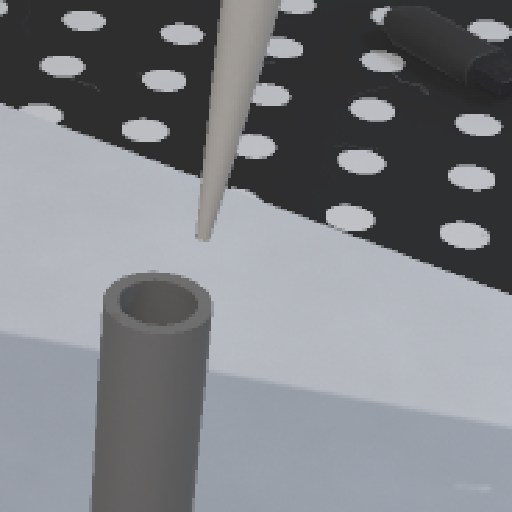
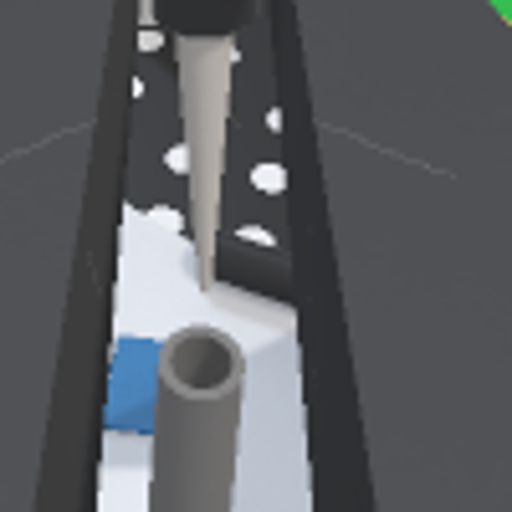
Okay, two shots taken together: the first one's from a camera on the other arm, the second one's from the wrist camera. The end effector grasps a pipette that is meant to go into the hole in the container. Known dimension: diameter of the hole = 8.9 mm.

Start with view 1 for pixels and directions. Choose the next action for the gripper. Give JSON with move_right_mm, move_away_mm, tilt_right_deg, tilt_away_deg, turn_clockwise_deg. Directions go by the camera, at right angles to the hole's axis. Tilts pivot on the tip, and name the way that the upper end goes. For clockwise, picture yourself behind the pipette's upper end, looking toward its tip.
{"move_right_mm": -4.3, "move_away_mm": -0.5, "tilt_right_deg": -6, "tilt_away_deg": -4, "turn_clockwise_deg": 0}
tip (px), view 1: [202, 237]
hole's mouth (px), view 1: [158, 302]
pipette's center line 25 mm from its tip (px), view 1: [245, 27]
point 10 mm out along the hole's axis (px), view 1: [164, 226]
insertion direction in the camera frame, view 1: [-0.05, 0.79, 0.61]
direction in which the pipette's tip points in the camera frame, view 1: [-0.15, 0.82, 0.55]
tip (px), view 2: [204, 289]
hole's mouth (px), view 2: [201, 361]
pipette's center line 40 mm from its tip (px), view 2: [204, 34]
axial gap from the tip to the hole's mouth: 9 mm
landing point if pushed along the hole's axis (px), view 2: [201, 336]
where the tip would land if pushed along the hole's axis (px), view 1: [196, 303]

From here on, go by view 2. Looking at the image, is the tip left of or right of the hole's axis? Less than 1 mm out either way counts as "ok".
ok

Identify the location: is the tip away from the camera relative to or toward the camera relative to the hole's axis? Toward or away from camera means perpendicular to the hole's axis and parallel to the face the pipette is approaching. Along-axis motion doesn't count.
away
